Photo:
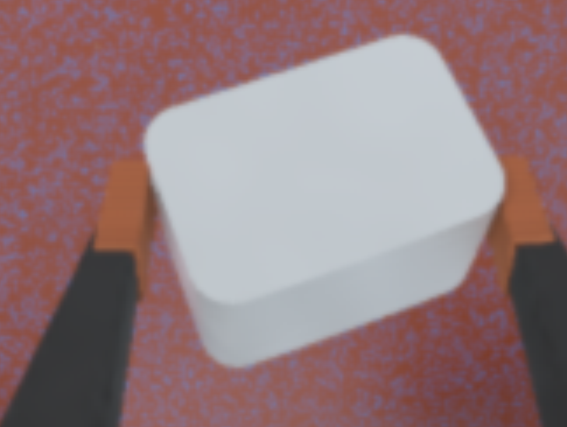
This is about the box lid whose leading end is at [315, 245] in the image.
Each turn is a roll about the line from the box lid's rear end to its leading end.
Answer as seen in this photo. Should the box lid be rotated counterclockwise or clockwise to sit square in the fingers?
Clockwise
